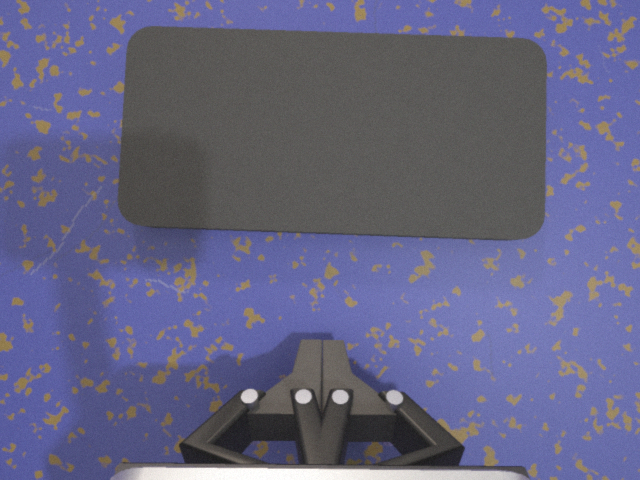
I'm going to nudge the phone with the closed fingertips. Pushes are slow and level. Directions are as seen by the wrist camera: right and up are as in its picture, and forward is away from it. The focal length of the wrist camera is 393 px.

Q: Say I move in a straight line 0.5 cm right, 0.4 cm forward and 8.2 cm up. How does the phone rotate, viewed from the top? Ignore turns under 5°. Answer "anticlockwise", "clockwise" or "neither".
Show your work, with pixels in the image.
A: The push goes from (322, 353) to (335, 117).
In the image, it goes mostly up.
The center of mass is at (332, 135).
The push's line passes through the center of mass.
Pushing up, through the center of mass, slides it with almost no turn.
Answer: neither

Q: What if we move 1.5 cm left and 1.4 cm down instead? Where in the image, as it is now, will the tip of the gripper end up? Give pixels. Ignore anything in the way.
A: (279, 393)
